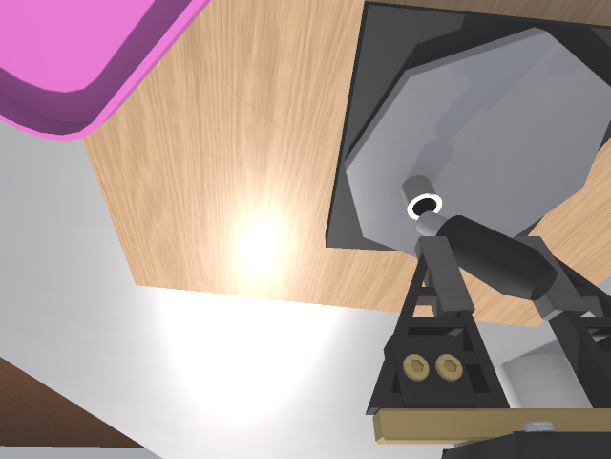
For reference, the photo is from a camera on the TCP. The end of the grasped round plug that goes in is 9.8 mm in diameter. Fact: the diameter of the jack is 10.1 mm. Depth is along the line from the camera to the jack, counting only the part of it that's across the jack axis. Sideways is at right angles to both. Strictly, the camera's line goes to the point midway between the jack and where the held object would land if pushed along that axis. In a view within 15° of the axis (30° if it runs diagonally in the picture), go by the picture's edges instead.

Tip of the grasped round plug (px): (423, 220)
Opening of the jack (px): (424, 207)
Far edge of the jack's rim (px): (427, 214)
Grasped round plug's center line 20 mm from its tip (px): (464, 242)
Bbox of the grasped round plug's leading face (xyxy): [416, 212, 429, 227]
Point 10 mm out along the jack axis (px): (431, 222)
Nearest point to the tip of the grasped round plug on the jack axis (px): (430, 220)
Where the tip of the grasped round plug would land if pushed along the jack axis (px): (417, 207)
